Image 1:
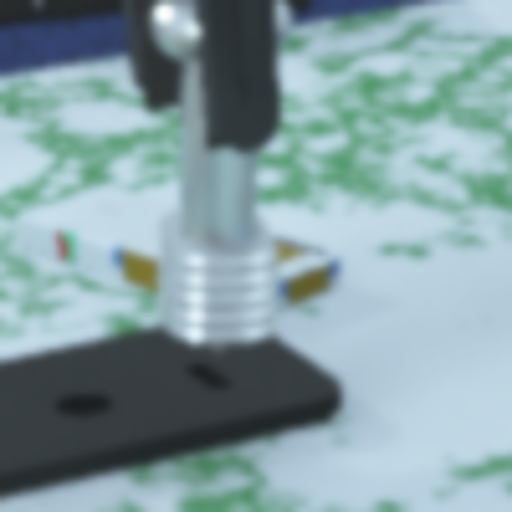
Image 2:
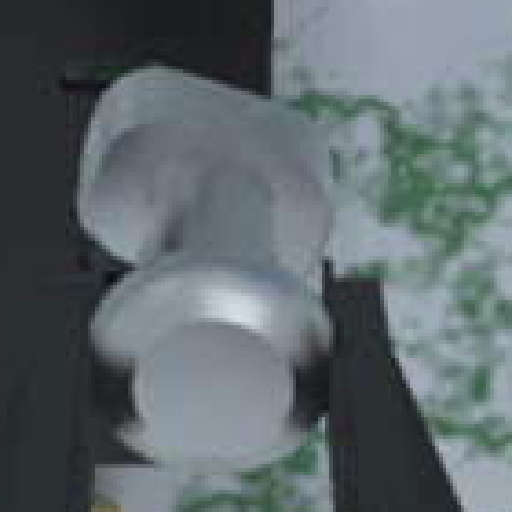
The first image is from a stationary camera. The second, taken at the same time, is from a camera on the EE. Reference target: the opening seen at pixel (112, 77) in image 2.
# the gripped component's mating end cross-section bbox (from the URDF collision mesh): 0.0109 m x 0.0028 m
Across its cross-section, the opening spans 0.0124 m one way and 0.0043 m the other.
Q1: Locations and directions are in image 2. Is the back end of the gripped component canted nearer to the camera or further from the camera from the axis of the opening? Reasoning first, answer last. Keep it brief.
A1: If it were straight, the gripped component would be seen about 25° from end-on
It's seen about 22° from end-on
Its back end leans 25 - 22 = 3° nearer to the camera, so its tip points further from the camera
So: nearer

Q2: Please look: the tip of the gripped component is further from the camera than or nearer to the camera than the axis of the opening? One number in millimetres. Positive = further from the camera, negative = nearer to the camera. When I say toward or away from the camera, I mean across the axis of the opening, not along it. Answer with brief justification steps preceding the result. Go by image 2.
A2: Image 2: tip at (206, 142), opening at (112, 77)
Image 1: tip at (216, 343), opening at (208, 376)
Let g be the gap along the axis, d the offset away from image 2's camera, and s the offset to the right in image 2
s ≈ 11.5 mm
In image 2 it looks 6.5 mm out along the axis: 0.4 g + 0.92 d - 0.05 s = 6.5
In image 1 it looks 5.5 mm out along the axis: 0.93 g - 0.14 d - 0.35 s = 5.5
Solving: g = 10.7 mm, d = 3.0 mm
So: 3.0

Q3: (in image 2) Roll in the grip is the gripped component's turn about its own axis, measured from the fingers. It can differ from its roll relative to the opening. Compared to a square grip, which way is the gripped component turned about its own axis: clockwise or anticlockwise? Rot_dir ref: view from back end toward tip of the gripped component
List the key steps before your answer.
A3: Across its tip, its midline runs from (175, 133) to (237, 152)
Square in the fingers, that would run from (174, 142) to (238, 142)
So it's rolled about 19° clockwise
So: clockwise

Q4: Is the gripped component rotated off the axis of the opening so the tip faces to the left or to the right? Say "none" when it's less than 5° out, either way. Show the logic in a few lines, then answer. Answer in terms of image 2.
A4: Tip at (206, 142)
50 mm back along its center line: (211, 339)
If it were straight, that would be at (208, 365)
The difference has a component of 1.9 px to the right
At about 10.57 px/mm, that's 1.9 / 10.57 = 0.2 mm
Its back end leans asin(0.2 / 50) = 0° that way
So: none

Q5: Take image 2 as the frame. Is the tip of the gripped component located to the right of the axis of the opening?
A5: yes

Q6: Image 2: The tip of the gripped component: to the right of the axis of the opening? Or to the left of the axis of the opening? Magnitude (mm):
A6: 11.5 mm right

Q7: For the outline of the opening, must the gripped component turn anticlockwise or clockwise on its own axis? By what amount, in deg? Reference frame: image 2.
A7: 19° anticlockwise

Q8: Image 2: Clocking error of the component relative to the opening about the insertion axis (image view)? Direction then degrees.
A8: CW 19 deg
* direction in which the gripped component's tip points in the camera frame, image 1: [-0.01, 0.90, 0.44]
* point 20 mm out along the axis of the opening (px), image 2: (105, 148)
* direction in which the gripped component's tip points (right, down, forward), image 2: [0.00, -0.37, 0.93]
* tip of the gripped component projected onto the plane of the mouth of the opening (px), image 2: (206, 104)
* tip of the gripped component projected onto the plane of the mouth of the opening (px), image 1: (218, 402)
